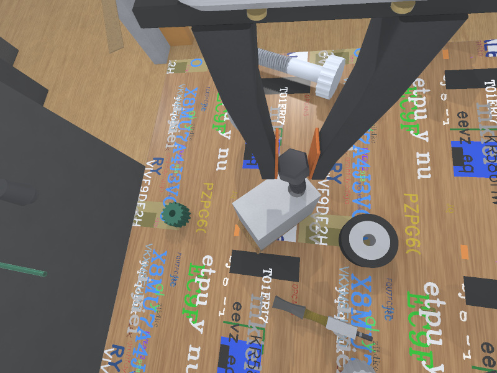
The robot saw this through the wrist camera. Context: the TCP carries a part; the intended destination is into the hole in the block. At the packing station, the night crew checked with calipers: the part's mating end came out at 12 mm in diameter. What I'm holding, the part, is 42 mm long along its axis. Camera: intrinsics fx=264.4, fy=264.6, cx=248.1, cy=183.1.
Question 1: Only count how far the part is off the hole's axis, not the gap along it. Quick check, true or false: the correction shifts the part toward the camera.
True

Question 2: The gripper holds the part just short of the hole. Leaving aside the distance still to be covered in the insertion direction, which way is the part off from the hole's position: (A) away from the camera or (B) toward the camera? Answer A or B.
A

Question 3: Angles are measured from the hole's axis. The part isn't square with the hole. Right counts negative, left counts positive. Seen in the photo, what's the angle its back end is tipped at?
10°

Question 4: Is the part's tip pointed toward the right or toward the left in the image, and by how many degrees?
Toward the right, 10°
